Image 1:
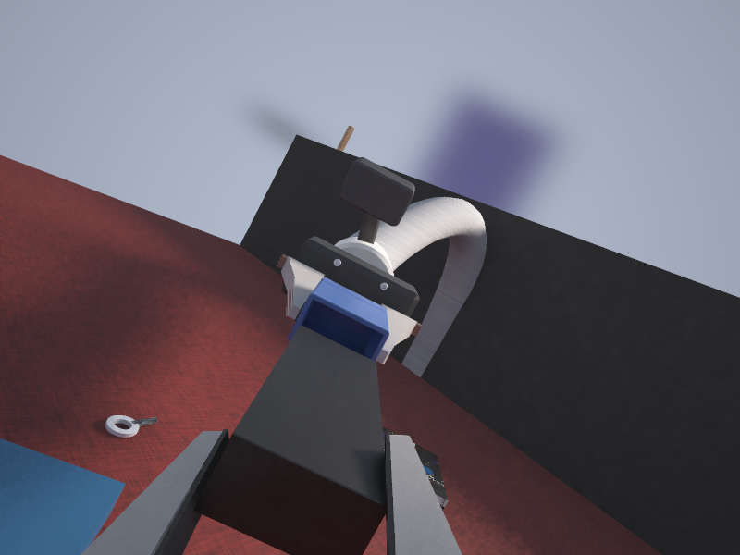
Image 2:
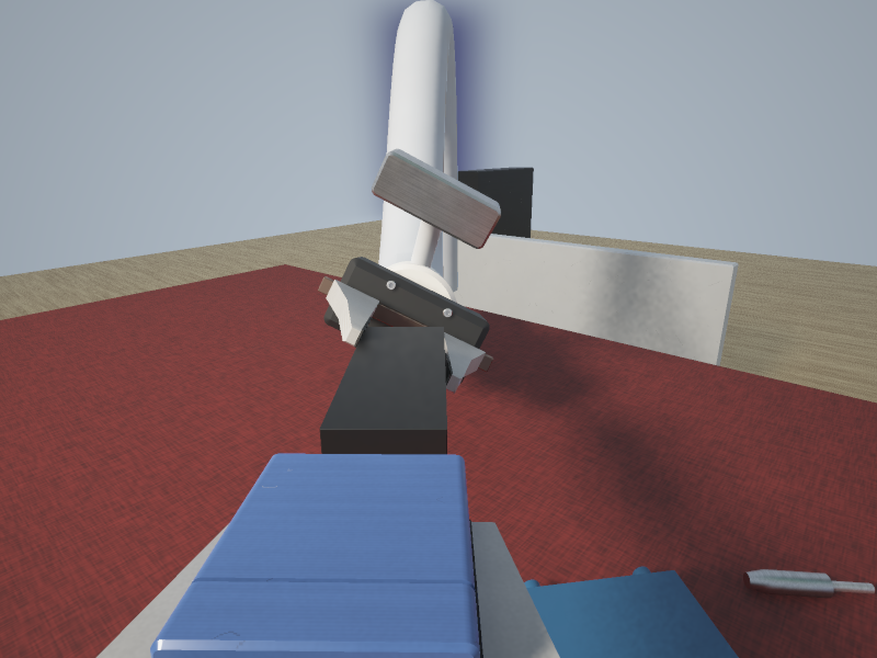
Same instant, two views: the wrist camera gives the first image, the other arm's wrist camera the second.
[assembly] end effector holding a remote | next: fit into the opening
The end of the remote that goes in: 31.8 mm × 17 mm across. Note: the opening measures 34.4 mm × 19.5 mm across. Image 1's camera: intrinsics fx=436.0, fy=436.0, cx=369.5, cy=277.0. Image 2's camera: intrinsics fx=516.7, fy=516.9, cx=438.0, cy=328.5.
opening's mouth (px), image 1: (338, 336)
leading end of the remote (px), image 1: (328, 362)
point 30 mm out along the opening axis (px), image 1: (331, 360)
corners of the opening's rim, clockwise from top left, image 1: (312, 298), (384, 334), (363, 372), (293, 337)
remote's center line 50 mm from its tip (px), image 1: (313, 422)
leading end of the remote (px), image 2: (384, 459)
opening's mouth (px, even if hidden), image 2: (369, 505)
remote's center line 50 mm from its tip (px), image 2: (398, 380)
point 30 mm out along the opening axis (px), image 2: (385, 437)
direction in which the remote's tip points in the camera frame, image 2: [0.00, 0.30, -0.95]
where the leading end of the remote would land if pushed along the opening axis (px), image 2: (371, 520)
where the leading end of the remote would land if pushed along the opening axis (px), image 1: (334, 342)
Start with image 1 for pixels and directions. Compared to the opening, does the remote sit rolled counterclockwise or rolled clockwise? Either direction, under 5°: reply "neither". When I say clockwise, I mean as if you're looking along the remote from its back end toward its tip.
neither
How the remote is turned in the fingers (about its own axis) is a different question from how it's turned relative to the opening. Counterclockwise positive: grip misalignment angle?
-26°
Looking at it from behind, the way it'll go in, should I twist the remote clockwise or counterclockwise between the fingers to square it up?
counterclockwise
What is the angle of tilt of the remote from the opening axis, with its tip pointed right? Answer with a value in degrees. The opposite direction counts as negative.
-1
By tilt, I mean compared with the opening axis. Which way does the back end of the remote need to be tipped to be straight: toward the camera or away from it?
The back end needs to be tipped away from the camera.
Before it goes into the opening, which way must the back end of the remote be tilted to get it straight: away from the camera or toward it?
The back end must be tilted 2° away from the camera.
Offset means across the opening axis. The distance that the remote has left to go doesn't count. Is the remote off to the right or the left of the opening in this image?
The left
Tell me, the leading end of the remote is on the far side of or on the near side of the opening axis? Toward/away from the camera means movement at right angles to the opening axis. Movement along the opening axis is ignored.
far side
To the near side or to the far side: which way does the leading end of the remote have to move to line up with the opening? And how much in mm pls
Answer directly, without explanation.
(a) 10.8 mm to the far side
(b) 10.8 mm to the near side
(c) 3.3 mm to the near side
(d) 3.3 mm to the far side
c
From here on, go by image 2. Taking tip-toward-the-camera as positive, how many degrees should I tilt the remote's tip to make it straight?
2 degrees
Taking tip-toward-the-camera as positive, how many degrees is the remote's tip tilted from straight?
-2 degrees
